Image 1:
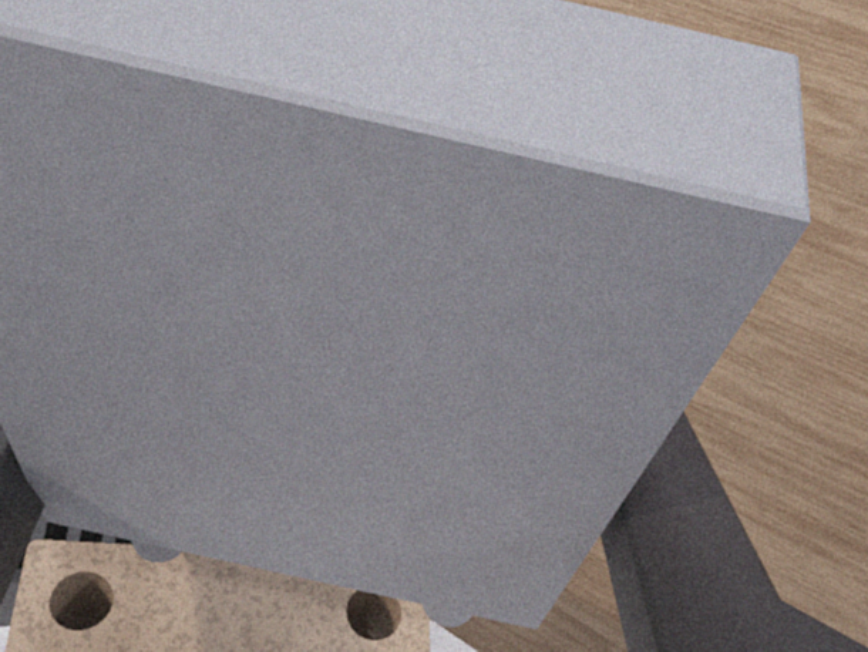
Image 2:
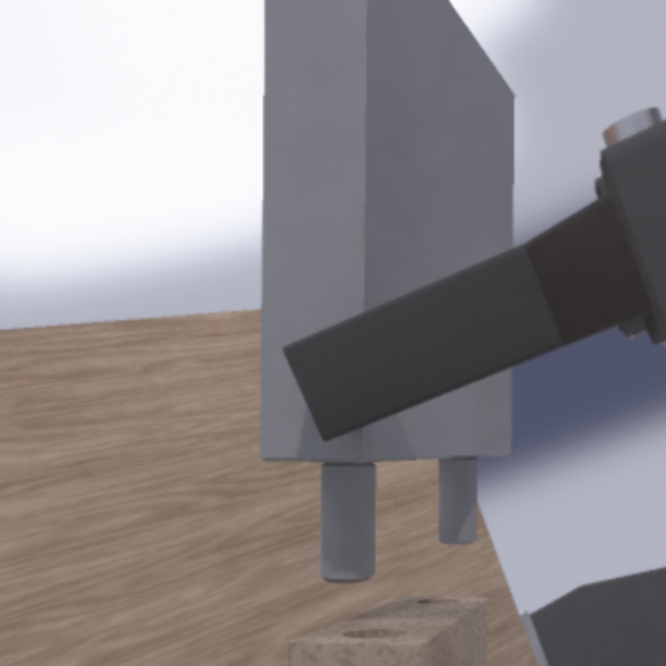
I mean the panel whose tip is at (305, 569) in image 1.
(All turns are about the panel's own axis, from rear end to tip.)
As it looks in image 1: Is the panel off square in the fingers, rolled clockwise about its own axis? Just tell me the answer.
yes
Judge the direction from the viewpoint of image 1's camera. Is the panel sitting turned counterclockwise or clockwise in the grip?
clockwise
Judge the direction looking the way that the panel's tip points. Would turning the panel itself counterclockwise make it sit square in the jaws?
yes
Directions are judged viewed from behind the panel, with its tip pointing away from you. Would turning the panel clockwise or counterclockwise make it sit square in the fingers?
counterclockwise
